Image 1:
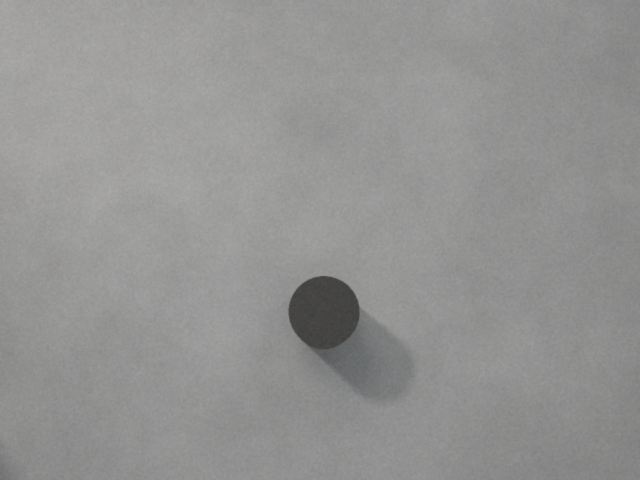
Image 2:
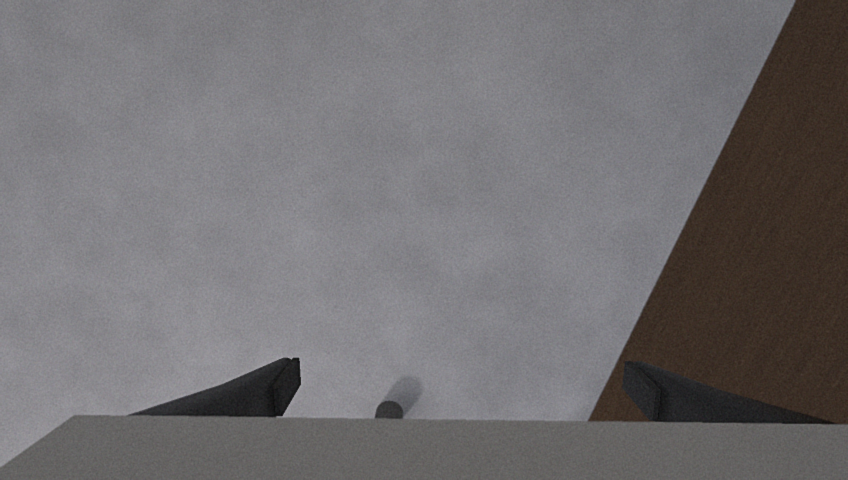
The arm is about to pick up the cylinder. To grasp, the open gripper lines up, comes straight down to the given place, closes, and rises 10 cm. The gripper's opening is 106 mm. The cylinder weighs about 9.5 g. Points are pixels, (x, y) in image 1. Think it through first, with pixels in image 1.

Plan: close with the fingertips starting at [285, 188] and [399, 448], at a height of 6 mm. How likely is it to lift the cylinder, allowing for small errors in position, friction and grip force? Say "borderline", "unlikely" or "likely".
Way in: clear.
The fingers overlap it by 17 mm from their tips.
Width at the pads: 23 mm
Once gripped, the pads press on it about 10° from head-on.
Weight: about 9.5 g
Center of mass: [323, 314], 6 mm horizontally from the middle of where it's gripped
The pads can hold that.
Answer: likely
